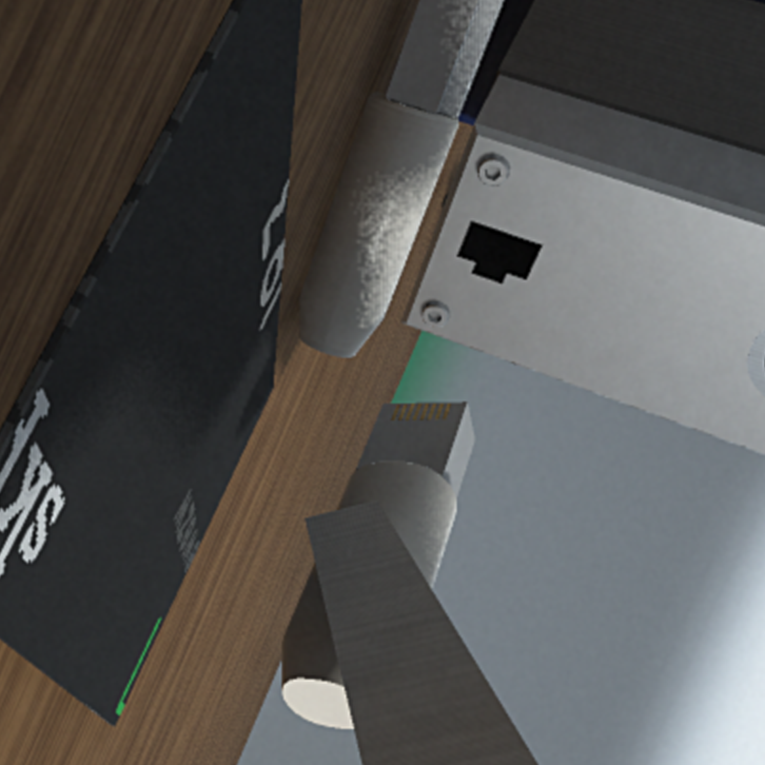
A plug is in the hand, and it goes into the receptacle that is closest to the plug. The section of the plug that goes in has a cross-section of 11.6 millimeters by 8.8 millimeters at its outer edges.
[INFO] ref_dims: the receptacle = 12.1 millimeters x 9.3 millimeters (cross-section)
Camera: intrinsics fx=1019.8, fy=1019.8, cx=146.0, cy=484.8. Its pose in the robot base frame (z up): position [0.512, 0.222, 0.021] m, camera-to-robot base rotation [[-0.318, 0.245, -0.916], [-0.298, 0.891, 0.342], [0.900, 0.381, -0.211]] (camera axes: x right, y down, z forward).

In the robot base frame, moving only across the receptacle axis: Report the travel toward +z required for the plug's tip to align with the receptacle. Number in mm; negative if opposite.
0
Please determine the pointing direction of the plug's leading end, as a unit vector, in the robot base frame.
[-0.86, -0.51, -0.02]
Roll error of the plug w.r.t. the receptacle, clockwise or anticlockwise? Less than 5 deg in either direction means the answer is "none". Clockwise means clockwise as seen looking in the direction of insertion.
anticlockwise
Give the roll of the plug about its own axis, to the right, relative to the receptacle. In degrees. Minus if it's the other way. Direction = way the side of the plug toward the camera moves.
-28
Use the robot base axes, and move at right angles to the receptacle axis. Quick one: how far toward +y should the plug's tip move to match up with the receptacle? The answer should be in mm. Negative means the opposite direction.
-1
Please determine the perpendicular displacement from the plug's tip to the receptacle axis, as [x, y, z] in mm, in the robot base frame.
[0.5, -0.8, 0.1]
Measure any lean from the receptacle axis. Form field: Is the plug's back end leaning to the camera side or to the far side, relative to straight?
The back end leans 2° to the far side.
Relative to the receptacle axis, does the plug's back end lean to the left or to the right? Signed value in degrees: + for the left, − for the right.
-1
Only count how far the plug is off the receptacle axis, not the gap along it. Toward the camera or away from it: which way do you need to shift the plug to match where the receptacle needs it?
Toward
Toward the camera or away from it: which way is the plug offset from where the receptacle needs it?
Away
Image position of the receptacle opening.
(498, 250)
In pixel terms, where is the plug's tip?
(429, 420)
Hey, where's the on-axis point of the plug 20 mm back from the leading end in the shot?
(392, 520)
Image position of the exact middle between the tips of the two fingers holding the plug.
(362, 609)
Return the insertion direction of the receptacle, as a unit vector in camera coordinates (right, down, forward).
[0.42, -0.65, 0.63]
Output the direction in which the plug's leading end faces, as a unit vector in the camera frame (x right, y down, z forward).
[0.40, -0.67, 0.62]
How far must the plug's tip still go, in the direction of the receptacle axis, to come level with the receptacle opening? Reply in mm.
45 mm
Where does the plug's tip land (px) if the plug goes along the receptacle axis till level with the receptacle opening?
(496, 255)
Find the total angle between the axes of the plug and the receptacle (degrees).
2
